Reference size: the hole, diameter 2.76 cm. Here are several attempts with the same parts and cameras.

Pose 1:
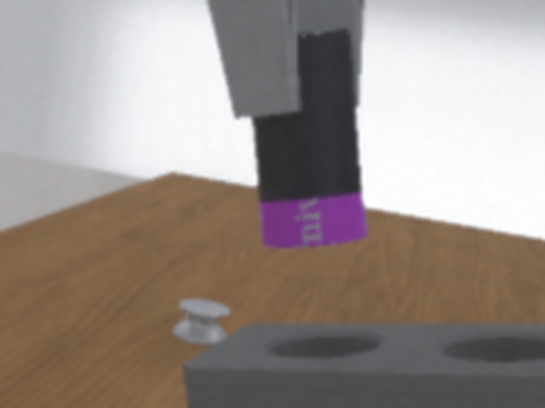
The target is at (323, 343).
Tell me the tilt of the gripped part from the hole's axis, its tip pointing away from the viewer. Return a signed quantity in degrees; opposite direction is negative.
0.0
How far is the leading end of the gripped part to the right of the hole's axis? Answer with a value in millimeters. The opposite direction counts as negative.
0.0
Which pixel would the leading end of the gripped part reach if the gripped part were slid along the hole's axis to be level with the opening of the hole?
(323, 343)
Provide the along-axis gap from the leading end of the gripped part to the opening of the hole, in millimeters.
26.6 mm

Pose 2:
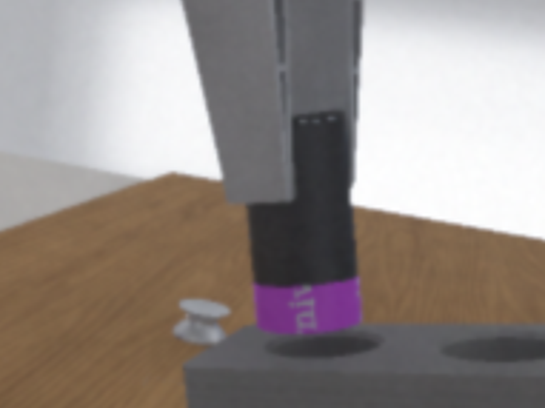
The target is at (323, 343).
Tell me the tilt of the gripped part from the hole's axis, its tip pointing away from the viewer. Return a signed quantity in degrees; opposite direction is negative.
-0.4
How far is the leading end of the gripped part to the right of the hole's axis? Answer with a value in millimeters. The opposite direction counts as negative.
-3.1
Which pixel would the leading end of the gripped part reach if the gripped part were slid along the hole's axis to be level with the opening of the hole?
(311, 348)
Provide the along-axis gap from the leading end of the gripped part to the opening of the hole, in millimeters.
6.5 mm

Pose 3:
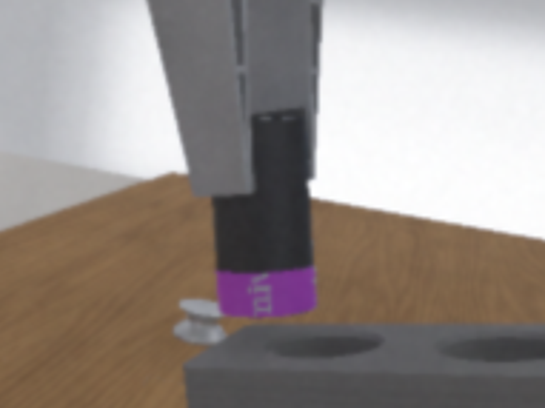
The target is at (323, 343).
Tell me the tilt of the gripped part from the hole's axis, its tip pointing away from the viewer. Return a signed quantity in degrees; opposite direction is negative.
-0.8
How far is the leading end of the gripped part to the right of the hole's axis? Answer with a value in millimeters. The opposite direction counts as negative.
-13.6
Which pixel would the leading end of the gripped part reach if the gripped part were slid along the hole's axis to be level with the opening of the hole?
(270, 339)
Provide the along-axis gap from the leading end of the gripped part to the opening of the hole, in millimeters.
8.5 mm

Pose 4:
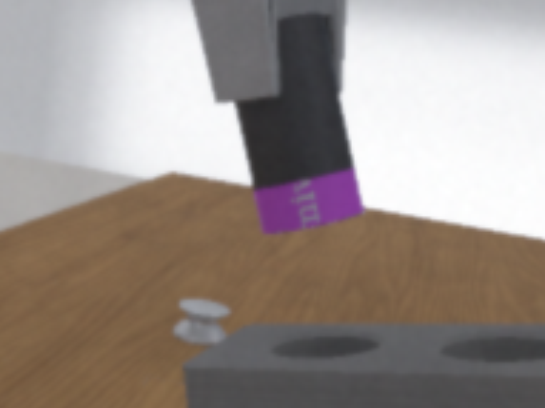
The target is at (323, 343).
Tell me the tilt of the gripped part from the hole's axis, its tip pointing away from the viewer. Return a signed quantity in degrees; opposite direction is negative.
-0.6
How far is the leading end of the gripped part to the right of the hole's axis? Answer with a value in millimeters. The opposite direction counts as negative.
0.2
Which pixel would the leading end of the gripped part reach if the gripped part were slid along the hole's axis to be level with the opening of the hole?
(324, 343)
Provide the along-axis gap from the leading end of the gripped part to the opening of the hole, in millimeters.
31.2 mm

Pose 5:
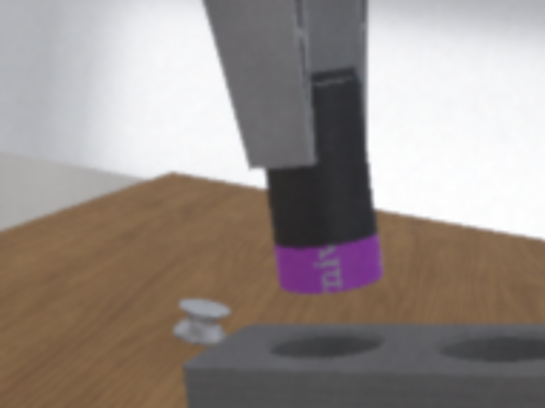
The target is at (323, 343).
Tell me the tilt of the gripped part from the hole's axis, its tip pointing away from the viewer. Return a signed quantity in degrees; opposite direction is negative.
4.6
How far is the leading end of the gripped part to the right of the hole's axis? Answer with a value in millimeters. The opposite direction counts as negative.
3.2
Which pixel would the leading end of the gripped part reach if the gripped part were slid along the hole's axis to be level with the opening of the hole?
(335, 340)
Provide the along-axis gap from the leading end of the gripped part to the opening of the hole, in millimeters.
15.8 mm

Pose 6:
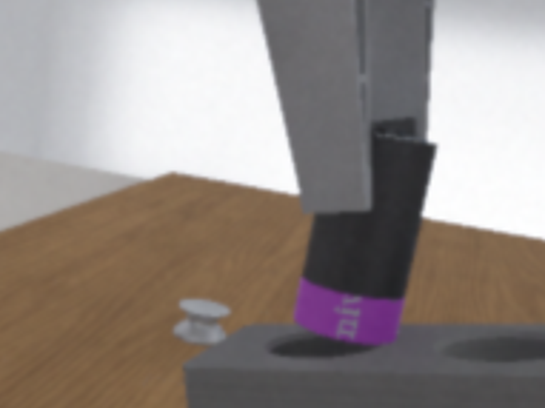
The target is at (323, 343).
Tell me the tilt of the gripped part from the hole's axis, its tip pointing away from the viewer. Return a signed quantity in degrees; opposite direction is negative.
2.1
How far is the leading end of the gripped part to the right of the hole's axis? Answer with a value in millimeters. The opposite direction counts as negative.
5.4
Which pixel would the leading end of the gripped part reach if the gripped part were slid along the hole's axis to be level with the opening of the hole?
(344, 341)
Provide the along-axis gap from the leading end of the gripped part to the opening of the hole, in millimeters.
3.4 mm

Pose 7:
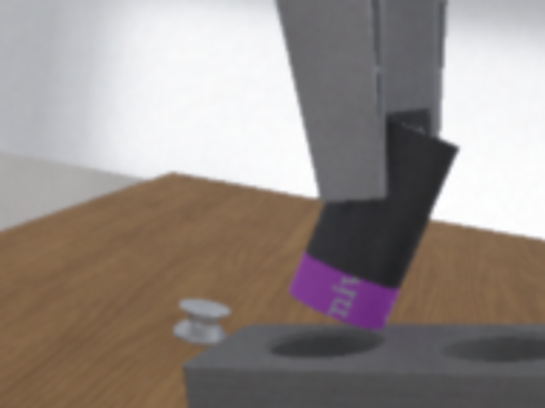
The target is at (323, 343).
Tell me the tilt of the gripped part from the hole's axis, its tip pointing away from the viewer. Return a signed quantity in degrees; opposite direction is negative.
0.6
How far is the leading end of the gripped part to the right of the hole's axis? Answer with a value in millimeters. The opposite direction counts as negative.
3.7
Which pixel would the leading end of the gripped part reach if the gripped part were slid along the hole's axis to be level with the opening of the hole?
(337, 336)
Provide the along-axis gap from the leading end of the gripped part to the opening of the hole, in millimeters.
7.3 mm

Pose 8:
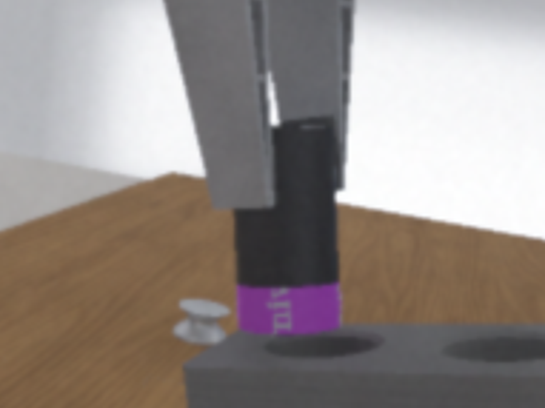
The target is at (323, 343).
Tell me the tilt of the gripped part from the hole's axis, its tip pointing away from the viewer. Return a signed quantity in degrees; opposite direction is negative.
-2.9
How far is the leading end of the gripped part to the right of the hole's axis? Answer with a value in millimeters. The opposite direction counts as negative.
-8.2
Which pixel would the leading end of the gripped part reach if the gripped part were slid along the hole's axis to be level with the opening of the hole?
(290, 347)
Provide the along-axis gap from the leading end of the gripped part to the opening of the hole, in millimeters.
5.4 mm
